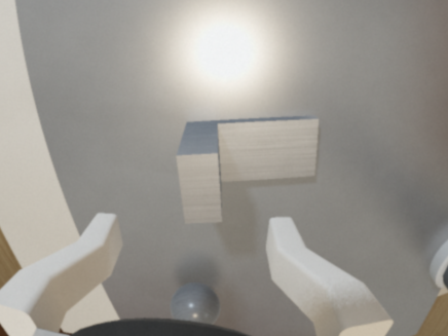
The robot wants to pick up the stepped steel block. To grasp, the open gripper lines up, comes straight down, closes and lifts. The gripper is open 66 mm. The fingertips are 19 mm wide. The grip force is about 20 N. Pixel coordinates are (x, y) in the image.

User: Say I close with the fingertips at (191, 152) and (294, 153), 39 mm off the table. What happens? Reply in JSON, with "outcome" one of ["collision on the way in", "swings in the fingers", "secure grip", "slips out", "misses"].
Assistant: {"outcome": "collision on the way in"}
